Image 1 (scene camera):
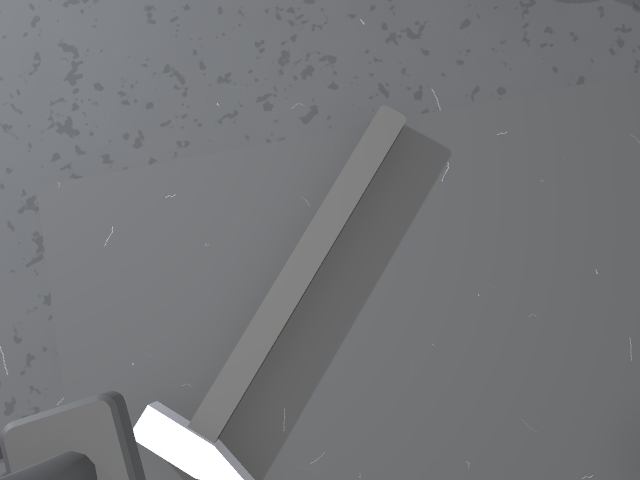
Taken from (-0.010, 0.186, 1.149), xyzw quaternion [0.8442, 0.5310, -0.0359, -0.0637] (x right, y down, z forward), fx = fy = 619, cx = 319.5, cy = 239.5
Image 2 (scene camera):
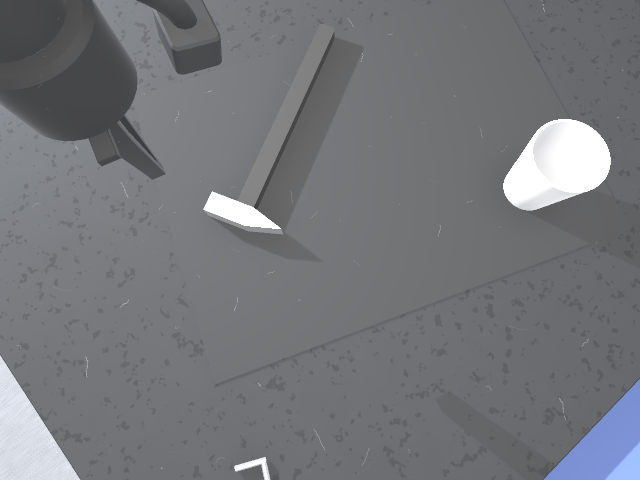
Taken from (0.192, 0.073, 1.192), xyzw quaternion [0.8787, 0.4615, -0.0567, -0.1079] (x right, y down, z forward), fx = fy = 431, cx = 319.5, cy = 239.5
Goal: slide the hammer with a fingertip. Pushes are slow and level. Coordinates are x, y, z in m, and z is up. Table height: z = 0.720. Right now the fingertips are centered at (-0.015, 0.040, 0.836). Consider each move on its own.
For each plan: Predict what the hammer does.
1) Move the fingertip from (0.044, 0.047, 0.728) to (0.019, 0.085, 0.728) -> It slides along with almost no turn.
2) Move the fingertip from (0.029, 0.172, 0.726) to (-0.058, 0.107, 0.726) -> It slides, and turns counterclockwise by about 50° (seen from above).
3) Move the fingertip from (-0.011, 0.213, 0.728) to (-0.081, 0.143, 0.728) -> It slides, and turns counterclockwise by about 35° (seen from above).
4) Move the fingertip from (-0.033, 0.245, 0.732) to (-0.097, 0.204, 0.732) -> It slides, and turns counterclockwise by about 20° (seen from above).
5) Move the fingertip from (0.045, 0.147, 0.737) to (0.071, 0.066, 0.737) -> It slides, and turns clockwise by about 40° (seen from above).
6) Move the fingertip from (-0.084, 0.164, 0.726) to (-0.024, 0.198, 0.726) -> It slides, and turns clockwise by about 20° (seen from above).
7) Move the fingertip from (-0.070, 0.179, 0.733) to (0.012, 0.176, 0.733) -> It slides, and turns clockwise by about 35° (seen from above).
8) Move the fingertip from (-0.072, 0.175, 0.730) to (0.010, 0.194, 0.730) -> It slides, and turns clockwise by about 35° (seen from above).
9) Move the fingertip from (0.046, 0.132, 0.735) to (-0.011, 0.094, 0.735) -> It slides, and turns counterclockwise by about 30° (seen from above).
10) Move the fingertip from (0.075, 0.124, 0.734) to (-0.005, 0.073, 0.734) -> It slides, and turns clockwise by about 25° (seen from above).
